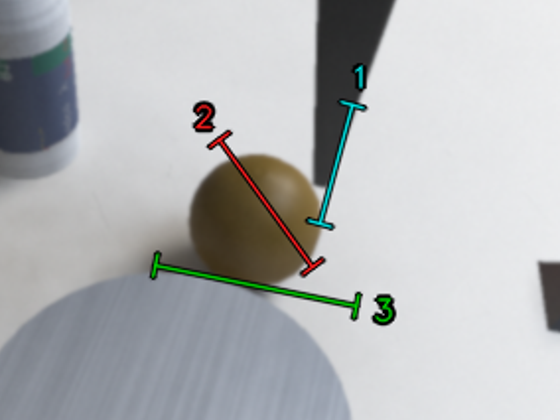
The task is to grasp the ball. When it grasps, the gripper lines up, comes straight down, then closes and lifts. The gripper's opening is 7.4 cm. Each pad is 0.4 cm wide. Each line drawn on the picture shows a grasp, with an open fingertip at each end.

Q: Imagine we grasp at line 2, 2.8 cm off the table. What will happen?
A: It's held firmly, and lifts cleanly.
